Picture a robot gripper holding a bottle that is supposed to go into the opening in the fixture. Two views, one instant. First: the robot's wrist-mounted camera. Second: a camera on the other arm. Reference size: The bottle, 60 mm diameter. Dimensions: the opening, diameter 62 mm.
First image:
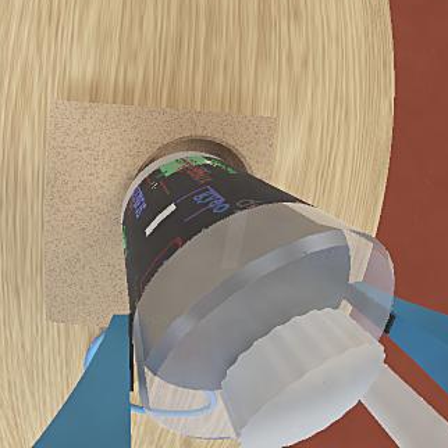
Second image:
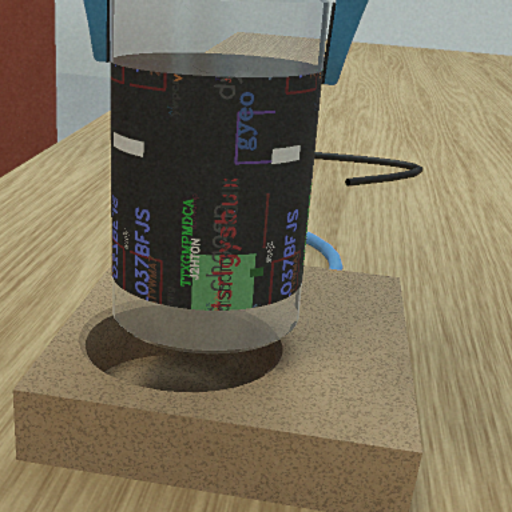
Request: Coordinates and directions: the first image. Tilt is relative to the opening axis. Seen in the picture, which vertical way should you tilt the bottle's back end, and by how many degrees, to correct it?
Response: Up, 2°

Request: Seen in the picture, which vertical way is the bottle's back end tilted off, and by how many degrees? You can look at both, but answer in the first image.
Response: Down, 2°

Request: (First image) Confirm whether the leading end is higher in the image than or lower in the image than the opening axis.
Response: Lower

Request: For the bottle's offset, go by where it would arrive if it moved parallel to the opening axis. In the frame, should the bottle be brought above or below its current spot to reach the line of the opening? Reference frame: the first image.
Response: Above

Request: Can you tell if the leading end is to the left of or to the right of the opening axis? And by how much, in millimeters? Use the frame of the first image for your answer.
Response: 6.9 mm left

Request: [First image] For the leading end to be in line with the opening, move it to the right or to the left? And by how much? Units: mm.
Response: 6.9 mm right

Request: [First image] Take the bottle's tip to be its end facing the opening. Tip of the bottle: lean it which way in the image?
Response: Right

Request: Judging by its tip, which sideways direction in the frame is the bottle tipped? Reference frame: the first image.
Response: Left
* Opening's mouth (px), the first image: [195, 201]
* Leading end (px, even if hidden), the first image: [185, 213]
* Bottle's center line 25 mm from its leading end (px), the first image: [199, 234]
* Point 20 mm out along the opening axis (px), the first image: [206, 213]
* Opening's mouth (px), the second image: [181, 339]
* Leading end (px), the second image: [205, 315]
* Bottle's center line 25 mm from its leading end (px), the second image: [208, 241]
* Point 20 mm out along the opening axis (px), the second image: [184, 283]
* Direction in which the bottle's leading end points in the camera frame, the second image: [-0.04, 0.91, 0.41]
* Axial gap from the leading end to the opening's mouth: 8.0 mm
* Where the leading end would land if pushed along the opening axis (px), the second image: [203, 336]
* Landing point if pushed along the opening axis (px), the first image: [182, 208]

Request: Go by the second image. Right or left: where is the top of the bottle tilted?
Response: left

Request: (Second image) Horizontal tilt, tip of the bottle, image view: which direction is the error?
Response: Right
